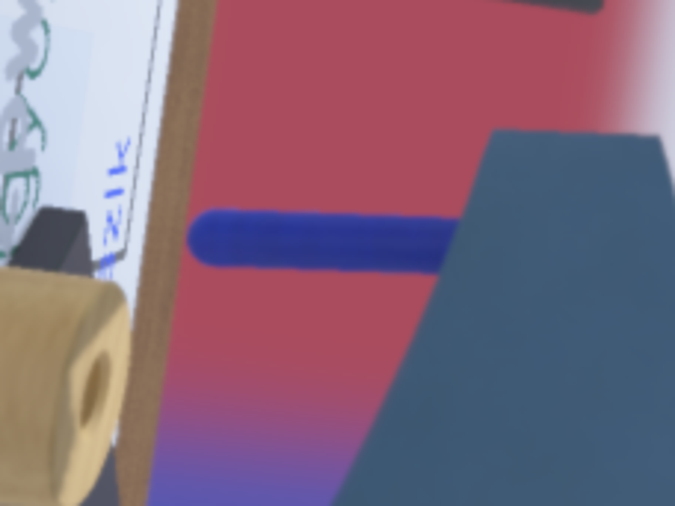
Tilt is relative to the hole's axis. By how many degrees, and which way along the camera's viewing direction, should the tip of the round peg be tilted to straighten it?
6° toward the camera
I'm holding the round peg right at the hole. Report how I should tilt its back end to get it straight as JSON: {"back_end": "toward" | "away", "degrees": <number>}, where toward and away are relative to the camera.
{"back_end": "away", "degrees": 6}
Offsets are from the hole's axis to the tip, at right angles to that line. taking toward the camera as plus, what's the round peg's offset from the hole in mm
-12.8 mm
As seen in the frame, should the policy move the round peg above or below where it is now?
Below
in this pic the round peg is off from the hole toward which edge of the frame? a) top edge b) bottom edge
a
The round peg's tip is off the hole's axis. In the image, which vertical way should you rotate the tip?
Up
